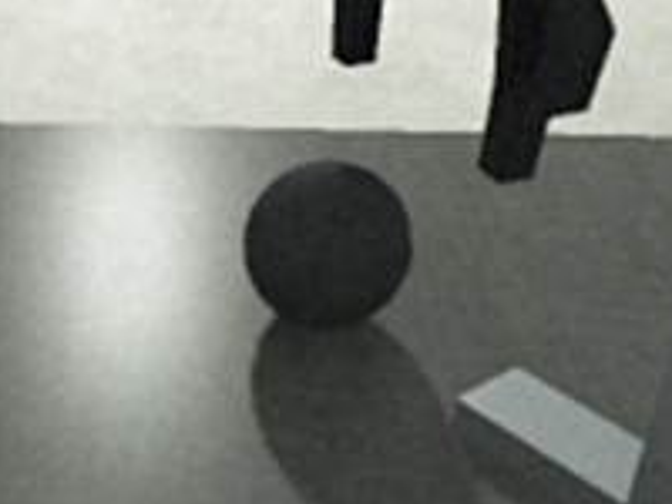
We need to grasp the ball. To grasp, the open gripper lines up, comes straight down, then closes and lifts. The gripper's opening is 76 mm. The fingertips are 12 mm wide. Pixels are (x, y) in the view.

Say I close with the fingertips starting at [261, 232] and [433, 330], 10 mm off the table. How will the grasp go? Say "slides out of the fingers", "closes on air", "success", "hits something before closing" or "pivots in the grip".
success
